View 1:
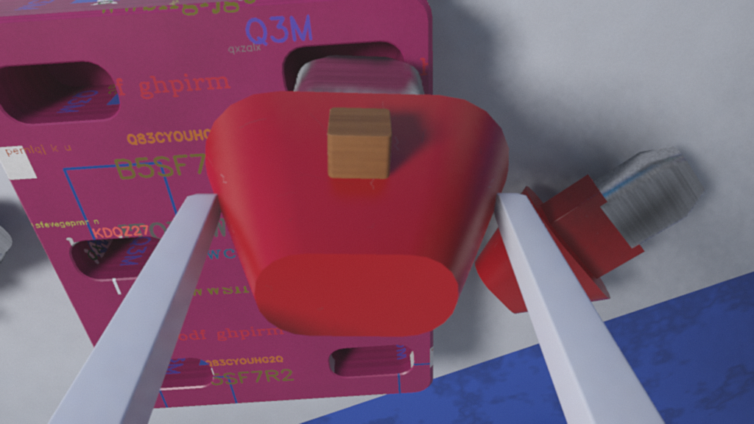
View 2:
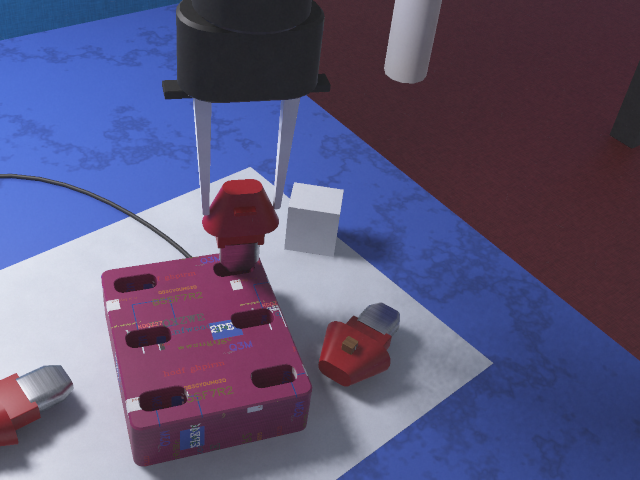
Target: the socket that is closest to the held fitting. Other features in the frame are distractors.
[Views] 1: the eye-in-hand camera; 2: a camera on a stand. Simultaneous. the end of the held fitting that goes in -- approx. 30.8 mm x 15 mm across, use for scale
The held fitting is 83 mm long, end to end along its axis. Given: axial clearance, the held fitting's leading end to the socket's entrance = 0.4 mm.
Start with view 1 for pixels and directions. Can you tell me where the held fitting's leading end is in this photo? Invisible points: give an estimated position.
(359, 74)
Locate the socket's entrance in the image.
(344, 75)
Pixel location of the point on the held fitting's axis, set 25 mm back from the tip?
(359, 117)
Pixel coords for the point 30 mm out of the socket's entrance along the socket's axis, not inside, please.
(342, 123)
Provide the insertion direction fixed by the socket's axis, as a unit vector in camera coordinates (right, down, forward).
[-0.03, -0.56, 0.83]
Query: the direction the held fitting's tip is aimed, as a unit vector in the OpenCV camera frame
[-0.02, -0.59, 0.81]
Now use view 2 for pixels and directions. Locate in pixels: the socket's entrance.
(233, 267)
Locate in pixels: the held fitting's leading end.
(238, 266)
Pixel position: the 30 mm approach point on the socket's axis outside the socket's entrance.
(235, 239)
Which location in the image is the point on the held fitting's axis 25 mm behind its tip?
(239, 243)
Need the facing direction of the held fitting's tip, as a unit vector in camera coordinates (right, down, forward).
[-0.10, 0.72, 0.68]
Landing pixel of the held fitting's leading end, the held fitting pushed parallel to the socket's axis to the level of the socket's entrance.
(238, 266)
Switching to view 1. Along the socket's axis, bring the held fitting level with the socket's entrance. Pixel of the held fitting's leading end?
(359, 74)
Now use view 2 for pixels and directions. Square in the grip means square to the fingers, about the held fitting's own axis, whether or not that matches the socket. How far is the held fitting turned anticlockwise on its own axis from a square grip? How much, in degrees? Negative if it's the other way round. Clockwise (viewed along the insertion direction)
-1
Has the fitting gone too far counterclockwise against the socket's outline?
No
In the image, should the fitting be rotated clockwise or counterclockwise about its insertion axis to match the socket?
counterclockwise
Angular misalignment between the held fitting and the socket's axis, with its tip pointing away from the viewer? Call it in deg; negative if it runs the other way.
2
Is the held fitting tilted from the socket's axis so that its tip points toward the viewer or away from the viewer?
Away
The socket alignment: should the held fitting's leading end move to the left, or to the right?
Left
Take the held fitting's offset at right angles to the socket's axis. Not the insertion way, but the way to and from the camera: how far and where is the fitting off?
1.1 mm too far from the camera
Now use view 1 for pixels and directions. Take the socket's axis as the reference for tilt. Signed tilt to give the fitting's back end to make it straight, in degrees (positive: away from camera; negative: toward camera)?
-2°
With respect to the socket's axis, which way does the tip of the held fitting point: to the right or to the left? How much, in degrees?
0 deg
